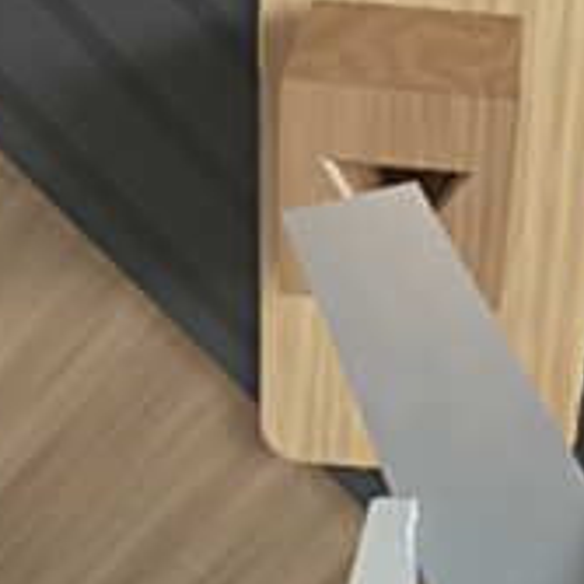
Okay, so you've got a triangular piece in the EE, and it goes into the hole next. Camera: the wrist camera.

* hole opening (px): (394, 202)
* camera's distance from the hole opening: 16.6 cm
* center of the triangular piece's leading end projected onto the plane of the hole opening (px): (365, 162)

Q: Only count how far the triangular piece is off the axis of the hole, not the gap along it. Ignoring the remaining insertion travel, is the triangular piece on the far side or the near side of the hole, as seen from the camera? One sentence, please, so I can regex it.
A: It is on the near side.

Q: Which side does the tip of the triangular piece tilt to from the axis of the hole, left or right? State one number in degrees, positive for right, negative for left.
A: -23

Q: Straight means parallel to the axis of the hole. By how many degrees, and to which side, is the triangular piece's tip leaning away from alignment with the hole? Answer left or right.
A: 23 degrees, left

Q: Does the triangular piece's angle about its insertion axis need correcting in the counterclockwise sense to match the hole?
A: No.
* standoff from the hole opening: 15.0 mm

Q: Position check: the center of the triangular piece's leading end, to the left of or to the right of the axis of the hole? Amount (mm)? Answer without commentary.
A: 5.0 mm left
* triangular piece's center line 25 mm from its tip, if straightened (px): (317, 361)
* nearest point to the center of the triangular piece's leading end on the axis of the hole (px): (382, 267)
